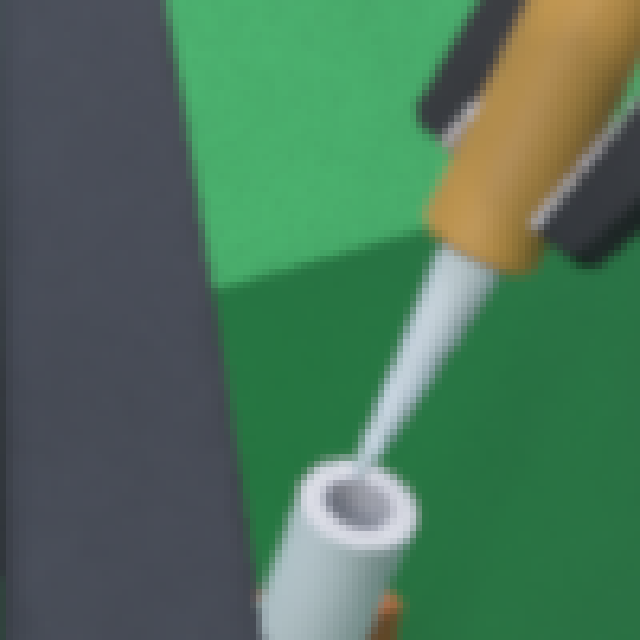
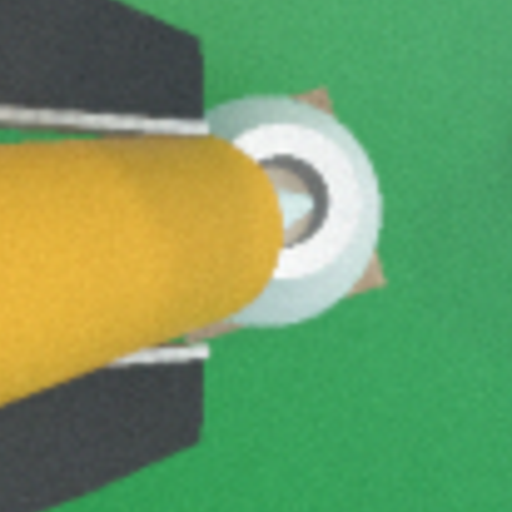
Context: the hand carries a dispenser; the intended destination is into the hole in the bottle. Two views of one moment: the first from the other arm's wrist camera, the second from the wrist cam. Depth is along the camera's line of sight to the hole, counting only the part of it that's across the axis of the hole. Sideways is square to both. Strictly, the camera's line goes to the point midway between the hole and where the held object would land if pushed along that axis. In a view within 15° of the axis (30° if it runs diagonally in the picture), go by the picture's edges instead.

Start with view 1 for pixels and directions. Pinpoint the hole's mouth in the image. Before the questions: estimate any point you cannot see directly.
[358, 504]
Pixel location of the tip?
[357, 474]
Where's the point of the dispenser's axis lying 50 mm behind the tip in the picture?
[520, 162]
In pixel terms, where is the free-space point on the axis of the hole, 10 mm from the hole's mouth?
[377, 454]
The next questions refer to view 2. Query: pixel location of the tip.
[304, 203]
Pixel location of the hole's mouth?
[282, 201]
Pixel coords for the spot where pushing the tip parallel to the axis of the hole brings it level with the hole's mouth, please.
[301, 205]
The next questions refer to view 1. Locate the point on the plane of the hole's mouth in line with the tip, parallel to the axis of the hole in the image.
[345, 506]
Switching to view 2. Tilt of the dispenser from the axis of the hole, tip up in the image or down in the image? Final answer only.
Up
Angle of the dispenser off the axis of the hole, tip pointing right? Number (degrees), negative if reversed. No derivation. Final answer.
17
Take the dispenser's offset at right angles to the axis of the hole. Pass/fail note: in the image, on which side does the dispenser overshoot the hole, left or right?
Right
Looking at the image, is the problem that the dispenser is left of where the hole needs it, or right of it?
It's right of it.
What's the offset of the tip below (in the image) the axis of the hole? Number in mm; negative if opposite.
0
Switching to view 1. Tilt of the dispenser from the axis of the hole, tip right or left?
Left
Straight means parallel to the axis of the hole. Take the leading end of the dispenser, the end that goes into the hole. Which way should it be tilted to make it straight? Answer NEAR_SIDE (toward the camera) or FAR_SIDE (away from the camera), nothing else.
FAR_SIDE
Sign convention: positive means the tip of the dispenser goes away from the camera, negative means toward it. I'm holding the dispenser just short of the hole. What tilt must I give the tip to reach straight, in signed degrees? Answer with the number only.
17
